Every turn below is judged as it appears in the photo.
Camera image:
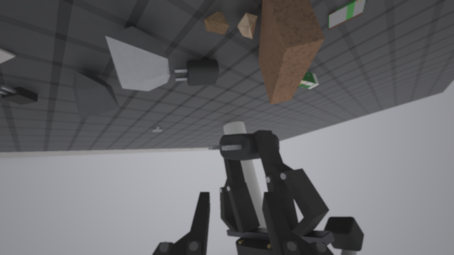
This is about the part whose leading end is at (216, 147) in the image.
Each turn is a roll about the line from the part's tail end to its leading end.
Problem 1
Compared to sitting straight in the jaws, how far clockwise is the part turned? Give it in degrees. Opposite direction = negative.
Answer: 18
